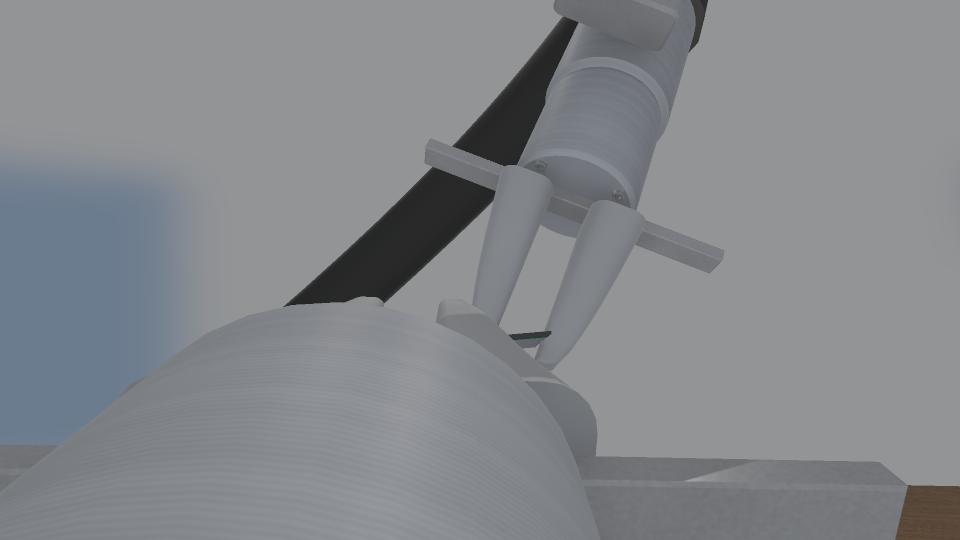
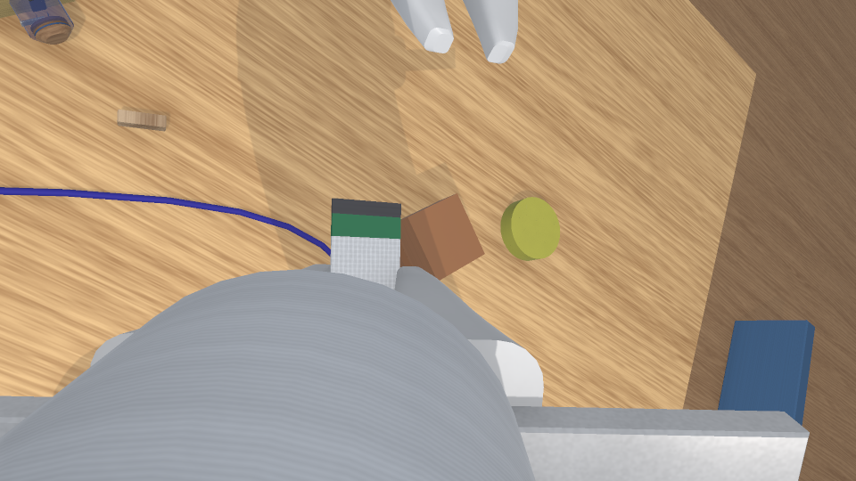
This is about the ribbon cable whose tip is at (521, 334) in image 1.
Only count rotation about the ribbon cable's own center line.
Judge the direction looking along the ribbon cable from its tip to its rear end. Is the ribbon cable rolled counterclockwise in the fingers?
Yes
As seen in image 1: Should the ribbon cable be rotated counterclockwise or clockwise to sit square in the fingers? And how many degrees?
Clockwise, 27°
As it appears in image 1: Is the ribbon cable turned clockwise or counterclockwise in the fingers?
Counterclockwise
